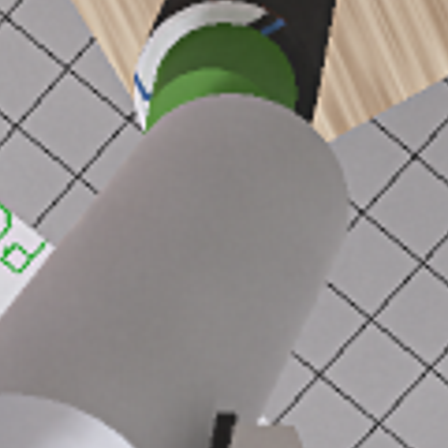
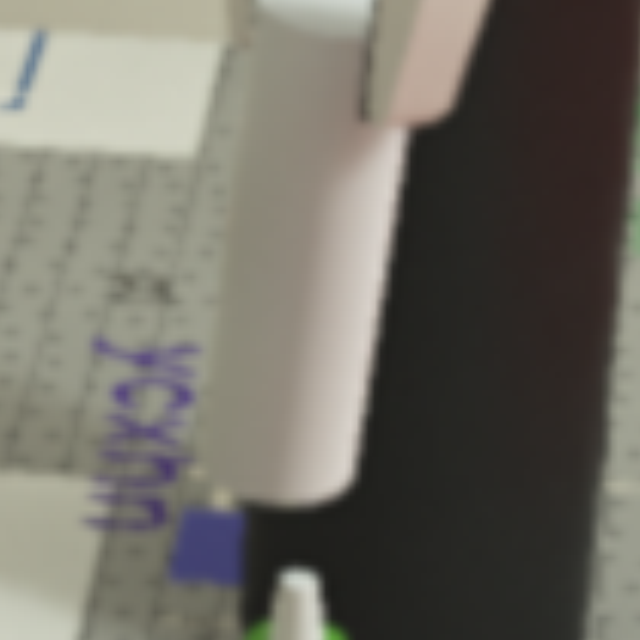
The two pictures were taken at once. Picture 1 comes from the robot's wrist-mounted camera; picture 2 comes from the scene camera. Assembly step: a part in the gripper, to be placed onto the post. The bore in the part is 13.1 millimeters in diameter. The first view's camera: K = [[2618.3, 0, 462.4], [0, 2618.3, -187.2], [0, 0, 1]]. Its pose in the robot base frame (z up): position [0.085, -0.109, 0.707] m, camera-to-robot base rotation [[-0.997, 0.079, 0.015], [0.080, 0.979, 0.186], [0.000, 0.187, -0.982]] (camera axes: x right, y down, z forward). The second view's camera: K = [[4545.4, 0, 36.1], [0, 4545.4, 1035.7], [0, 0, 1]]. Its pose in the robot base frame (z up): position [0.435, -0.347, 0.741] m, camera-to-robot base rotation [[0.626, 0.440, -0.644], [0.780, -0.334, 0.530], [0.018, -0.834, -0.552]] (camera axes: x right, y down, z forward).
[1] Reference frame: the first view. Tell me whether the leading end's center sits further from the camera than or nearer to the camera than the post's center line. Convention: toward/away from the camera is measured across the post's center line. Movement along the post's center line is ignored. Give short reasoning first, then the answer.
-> The first view: leading end at [237, 203], post at [202, 165]
The second view: leading end at [273, 463], post at [298, 579]
Let g be the gap along the axis, d the offset away from the first view's camera, and s the offset to the right in the first view
s ≈ 3.3 mm
In the first view it looks 1.9 mm out along the axis: 0.33 g + 0.94 d - 0.02 s = 1.9
In the second view it looks 12.3 mm out along the axis: 0.89 g + 0.18 d + 0.43 s = 12.3
Solving: g = 12.7 mm, d = -2.4 mm
So: Nearer

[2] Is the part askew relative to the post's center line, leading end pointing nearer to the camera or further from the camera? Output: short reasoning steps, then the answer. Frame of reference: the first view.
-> Leading end at [237, 203]
30 mm back along its center line: [137, 361]
If it were straight, that would be at [196, 362]
The difference has a component of 16.4 px further from the camera
At about 14.96 px/mm, that's 16.4 / 14.96 = 1.1 mm
Its tail end leans asin(1.1 / 30) = 2° that way, so its leading end points nearer to the camera
So: Nearer

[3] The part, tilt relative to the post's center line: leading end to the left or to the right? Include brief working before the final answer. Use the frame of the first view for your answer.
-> Leading end at [237, 203]
30 mm back along its center line: [137, 361]
If it were straight, that would be at [196, 362]
The difference has a component of 57.3 px to the left
At about 15.91 px/mm, that's 57.3 / 15.91 = 3.6 mm
Its tail end leans asin(3.6 / 30) = 7° that way, so its leading end points to the right
So: Right

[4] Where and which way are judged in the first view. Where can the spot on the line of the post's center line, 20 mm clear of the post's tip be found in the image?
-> [175, 254]

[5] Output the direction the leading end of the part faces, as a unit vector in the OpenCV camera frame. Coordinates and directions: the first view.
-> [0.13, -0.19, 0.97]

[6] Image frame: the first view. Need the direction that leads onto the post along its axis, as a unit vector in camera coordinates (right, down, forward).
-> [0.00, -0.19, 0.98]

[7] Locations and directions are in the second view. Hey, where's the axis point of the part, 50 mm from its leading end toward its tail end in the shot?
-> [334, 42]

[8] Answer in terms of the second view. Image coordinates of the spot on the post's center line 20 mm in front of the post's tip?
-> [308, 412]

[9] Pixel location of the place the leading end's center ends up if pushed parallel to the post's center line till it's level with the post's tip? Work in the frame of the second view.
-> [268, 568]

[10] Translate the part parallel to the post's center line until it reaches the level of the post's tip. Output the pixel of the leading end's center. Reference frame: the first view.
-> [250, 149]

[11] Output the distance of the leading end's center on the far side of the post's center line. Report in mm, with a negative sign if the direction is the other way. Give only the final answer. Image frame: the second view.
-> 2.2

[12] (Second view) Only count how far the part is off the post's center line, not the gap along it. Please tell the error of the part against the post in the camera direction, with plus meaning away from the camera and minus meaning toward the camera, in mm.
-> +2.2 mm
